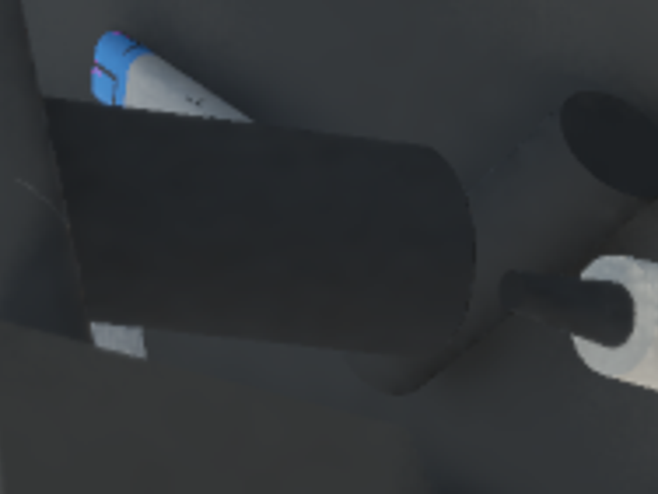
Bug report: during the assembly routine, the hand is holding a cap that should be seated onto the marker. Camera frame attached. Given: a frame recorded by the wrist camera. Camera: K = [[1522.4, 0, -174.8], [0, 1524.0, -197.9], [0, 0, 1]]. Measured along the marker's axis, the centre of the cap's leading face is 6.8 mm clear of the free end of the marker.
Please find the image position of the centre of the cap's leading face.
[419, 250]

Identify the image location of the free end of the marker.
[511, 290]

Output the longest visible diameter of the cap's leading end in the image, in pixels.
214

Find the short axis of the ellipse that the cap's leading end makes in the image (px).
110

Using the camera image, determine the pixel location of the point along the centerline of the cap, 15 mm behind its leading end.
[209, 224]

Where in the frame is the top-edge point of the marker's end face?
[514, 270]

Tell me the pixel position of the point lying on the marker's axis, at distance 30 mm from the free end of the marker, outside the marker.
[109, 191]

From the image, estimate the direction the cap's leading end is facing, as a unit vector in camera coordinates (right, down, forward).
[0.98, 0.15, 0.12]

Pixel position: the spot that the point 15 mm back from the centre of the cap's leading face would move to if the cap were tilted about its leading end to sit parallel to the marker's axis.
[221, 201]

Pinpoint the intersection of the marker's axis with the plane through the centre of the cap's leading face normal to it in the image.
[423, 268]

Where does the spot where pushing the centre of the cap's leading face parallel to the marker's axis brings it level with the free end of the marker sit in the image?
[506, 271]

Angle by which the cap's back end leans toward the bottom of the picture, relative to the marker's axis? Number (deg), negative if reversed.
+6

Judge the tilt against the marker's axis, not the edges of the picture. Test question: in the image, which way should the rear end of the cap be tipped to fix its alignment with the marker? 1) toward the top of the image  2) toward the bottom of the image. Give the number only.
1

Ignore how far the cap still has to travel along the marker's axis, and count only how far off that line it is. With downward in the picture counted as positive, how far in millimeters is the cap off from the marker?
-1.1 mm

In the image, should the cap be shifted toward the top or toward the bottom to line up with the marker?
Toward the bottom

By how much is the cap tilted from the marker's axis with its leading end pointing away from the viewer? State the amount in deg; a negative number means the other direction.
-5

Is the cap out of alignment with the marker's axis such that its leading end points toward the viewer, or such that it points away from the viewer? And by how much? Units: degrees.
5 deg toward

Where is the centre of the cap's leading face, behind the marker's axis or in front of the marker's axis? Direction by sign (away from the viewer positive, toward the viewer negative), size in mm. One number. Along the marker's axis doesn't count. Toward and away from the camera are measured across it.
+0.7

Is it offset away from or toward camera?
Away

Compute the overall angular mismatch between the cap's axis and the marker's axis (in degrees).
8
